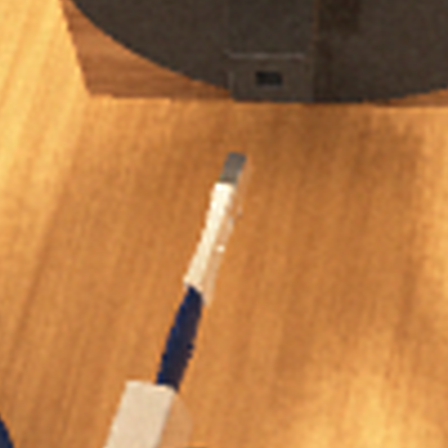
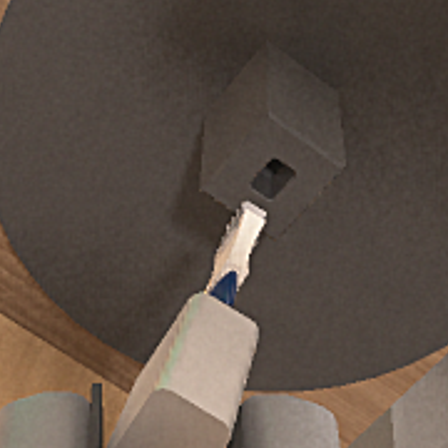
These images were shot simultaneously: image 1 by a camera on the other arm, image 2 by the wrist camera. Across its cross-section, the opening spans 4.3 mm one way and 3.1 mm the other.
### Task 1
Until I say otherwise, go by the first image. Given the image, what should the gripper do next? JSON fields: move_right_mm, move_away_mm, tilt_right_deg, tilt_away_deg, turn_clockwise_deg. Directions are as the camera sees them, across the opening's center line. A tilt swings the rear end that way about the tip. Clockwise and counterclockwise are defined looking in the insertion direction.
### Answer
{"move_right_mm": 2.7, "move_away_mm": -1.0, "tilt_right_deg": 11, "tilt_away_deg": 2, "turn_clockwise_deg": 7}
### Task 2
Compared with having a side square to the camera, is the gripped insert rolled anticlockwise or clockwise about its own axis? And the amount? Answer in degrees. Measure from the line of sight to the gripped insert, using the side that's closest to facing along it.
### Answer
Can't tell exactly from this view: probably between 31 degrees clockwise and 37 degrees anticlockwise. I'd look again from closer, or from another side.
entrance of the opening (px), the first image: (269, 80)
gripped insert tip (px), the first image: (240, 160)
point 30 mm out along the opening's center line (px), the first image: (251, 301)
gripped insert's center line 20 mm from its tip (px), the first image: (193, 302)
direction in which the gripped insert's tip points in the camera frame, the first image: [0.24, -0.77, 0.59]
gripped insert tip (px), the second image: (246, 220)
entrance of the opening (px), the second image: (272, 179)
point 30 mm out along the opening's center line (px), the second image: (275, 336)
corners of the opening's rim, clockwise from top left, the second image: (273, 157), (296, 173), (271, 201), (248, 186)
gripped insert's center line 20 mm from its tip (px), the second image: (218, 296)
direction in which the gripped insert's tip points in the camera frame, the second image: [0.20, -0.39, 0.90]
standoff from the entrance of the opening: 11.1 mm
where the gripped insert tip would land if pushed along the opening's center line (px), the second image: (247, 170)
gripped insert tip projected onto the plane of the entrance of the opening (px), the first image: (247, 82)
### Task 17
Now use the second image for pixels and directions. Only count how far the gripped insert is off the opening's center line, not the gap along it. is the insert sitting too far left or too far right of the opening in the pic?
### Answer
too far left
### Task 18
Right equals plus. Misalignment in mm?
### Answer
-2.6 mm
